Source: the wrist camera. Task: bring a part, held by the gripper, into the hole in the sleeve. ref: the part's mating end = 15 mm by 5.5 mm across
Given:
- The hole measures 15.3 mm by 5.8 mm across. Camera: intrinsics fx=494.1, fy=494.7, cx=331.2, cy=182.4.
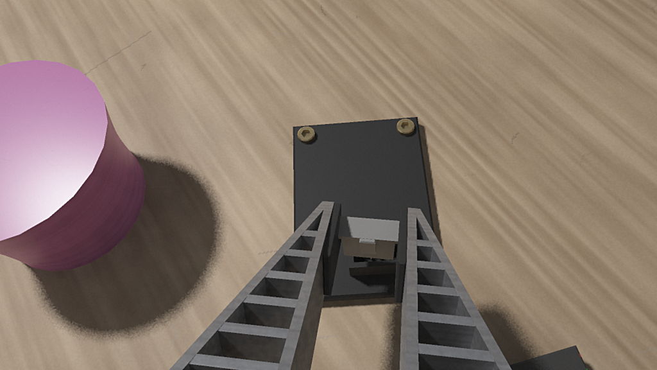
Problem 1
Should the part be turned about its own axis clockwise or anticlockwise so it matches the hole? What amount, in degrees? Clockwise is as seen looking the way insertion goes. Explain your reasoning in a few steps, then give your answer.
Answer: Across its leading end, its midline runs from (345, 247) to (393, 251)
Matched to the hole, that would run from (345, 250) to (393, 247)
So it's rolled about 9° clockwise
So: 9° anticlockwise
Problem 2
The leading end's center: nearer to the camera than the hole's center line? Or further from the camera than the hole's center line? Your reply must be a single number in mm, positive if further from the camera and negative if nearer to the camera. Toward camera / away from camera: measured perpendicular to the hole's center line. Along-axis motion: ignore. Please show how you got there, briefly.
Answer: Leading end at (369, 249), hole at (376, 252)
Gap along the axis ≈ 9.2 mm
Pushed straight in, it lands at (369, 258)
Its miss has a component of 6.3 px nearer to the camera
Scale that way ≈ 2.94 px/mm
Offset = 6.3 / 2.94 = 2.1 mm
So: -2.1
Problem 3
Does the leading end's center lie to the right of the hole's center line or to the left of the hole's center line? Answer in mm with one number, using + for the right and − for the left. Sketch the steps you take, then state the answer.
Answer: Leading end at (369, 249), hole at (376, 252)
Gap along the axis ≈ 9.2 mm
Pushed straight in, it lands at (369, 258)
Its miss has a component of 7.1 px to the left
Scale that way ≈ 3.07 px/mm
Offset = 7.1 / 3.07 = 2.3 mm
So: -2.3
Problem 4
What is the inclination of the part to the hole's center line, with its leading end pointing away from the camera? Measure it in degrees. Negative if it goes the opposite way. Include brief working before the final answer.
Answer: Leading end at (369, 249)
10 mm back along its center line: (369, 238)
If it were straight, that would be at (369, 238)
The difference has a component of 0.0 px further from the camera
At about 3.25 px/mm, that's 0.0 / 3.25 = 0.0 mm
Its back end leans asin(0.0 / 10) = 0° that way
So: 0
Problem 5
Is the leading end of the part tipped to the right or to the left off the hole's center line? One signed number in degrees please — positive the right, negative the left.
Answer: 0
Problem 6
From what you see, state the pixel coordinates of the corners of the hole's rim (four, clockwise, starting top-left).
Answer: (352, 245), (399, 242), (401, 259), (353, 262)
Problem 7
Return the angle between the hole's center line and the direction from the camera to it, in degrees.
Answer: 19
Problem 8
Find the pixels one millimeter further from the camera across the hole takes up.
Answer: 2.9
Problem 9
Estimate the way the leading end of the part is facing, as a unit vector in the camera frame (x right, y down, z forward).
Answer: [0.08, 0.45, 0.89]
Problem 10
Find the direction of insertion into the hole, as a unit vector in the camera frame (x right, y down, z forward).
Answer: [0.08, 0.45, 0.89]
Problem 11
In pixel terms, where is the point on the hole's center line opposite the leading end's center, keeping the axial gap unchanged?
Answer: (376, 242)
